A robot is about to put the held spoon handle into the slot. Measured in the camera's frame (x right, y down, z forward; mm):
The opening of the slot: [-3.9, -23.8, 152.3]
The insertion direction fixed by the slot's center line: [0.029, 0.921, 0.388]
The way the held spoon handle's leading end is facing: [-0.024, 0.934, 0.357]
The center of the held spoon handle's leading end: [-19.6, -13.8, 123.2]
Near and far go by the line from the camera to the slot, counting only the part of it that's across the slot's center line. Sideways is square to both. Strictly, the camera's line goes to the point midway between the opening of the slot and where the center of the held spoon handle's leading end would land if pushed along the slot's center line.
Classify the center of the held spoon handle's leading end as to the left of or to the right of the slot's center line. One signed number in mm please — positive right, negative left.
-18.4
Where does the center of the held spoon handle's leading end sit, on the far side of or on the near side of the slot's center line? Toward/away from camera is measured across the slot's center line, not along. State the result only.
near side
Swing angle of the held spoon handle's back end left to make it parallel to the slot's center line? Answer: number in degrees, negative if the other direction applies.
+3
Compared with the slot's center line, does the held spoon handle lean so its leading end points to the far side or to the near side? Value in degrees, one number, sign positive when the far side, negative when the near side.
-2
